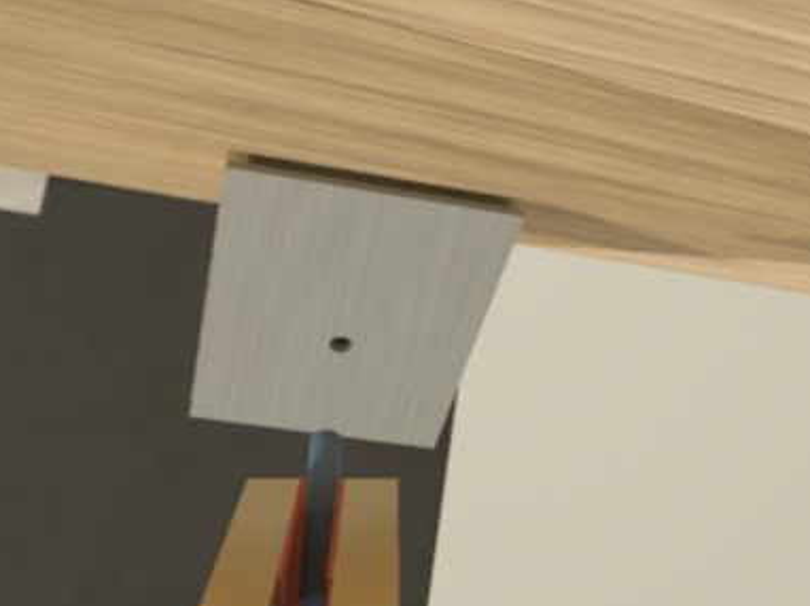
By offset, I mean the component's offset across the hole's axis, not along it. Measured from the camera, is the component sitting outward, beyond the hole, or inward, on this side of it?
Inward
